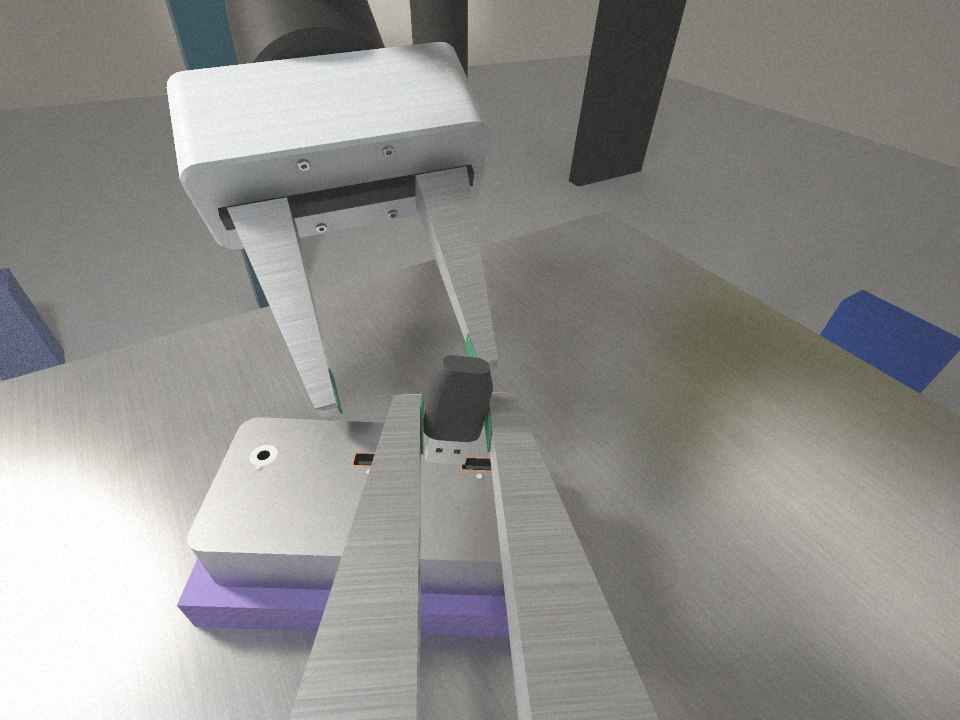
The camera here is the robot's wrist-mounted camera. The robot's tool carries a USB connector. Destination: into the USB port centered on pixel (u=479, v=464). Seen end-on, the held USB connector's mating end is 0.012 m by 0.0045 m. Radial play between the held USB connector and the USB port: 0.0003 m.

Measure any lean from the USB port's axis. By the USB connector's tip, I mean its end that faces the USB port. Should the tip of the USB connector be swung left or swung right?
It should be swung right.
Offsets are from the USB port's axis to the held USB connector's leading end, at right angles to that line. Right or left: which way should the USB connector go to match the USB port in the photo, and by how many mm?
Right, 11 mm
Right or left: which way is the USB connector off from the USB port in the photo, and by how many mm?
Left, 11 mm
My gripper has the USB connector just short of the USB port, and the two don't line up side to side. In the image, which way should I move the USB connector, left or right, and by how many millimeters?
Right, 11 mm
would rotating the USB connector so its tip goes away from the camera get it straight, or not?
yes
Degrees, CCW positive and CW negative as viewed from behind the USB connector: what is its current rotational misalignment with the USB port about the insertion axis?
5°
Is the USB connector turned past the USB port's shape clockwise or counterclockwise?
counterclockwise
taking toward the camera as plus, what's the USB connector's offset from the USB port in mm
+17 mm
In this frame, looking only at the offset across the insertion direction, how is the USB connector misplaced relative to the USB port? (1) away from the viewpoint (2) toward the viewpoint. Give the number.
2
